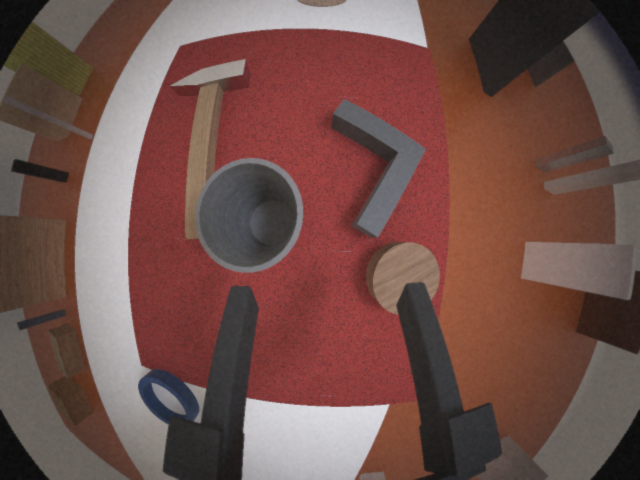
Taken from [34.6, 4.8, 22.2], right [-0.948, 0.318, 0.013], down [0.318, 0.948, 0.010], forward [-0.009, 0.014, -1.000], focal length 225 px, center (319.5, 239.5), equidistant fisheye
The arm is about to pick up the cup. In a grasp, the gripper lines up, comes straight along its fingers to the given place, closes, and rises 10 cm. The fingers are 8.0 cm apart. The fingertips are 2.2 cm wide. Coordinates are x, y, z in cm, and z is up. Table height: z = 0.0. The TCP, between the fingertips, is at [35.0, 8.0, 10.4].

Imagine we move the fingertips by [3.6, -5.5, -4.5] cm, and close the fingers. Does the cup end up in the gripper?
Yes.

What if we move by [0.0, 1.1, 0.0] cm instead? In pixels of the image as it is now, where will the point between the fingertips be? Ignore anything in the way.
[334, 313]

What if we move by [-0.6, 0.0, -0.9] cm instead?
[338, 289]

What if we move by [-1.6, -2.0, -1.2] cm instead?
[343, 250]

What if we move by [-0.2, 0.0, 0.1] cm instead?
[332, 296]
